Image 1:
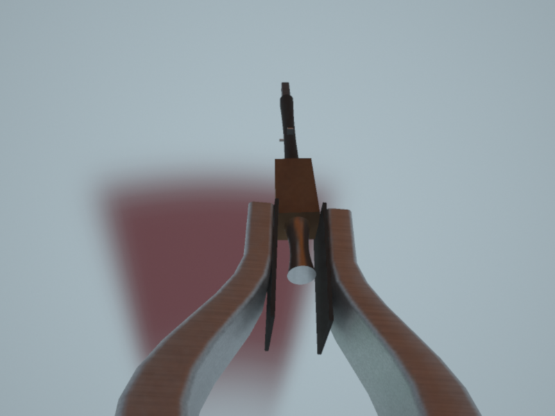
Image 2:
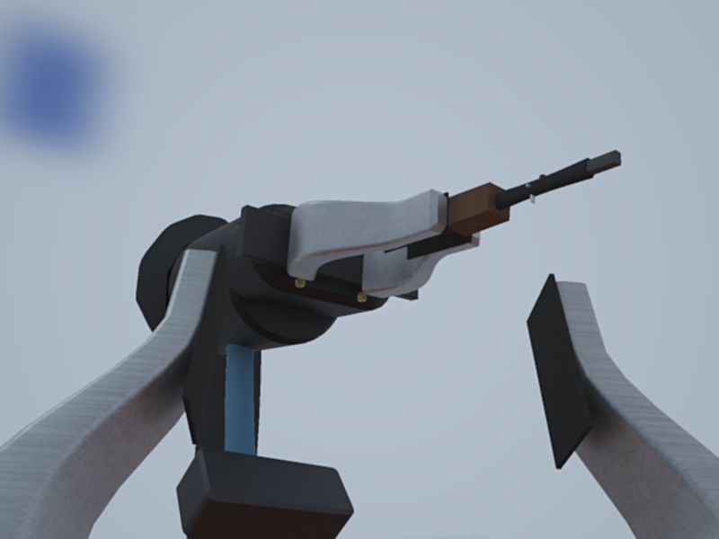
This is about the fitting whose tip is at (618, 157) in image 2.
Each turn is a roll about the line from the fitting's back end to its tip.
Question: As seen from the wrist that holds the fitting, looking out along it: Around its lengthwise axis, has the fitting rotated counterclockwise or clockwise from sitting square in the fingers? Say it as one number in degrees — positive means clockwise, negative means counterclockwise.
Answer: -5.3
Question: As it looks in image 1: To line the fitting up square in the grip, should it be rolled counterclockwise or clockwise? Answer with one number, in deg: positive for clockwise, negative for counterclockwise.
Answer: 5.3
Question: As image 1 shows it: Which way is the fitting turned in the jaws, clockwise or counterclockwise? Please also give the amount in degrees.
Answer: counterclockwise, 5.3 deg
